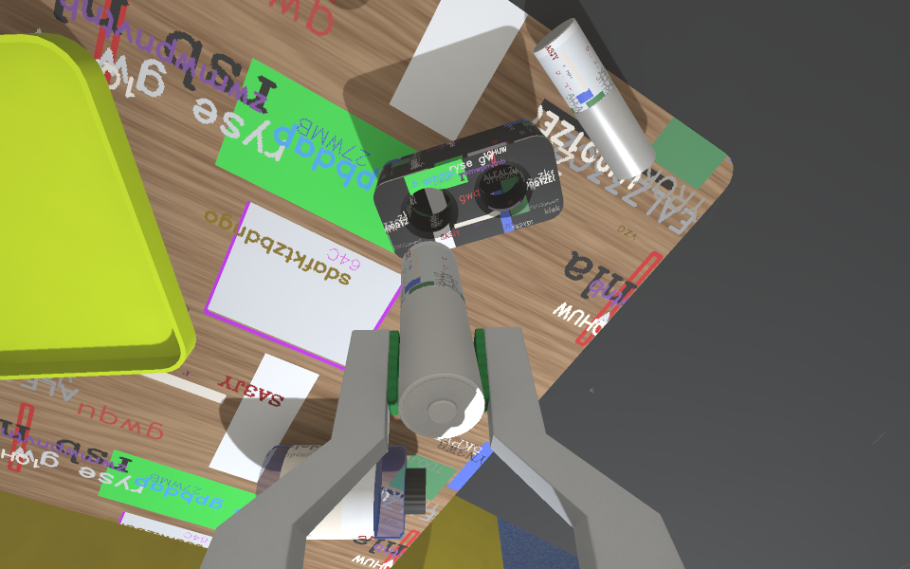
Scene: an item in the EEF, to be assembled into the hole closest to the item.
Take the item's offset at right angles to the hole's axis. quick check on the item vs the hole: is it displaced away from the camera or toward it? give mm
away from the camera, 2.9 mm
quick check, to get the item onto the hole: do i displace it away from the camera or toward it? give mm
toward the camera, 2.9 mm
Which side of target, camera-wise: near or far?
Far.
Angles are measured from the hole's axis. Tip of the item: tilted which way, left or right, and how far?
3° to the left
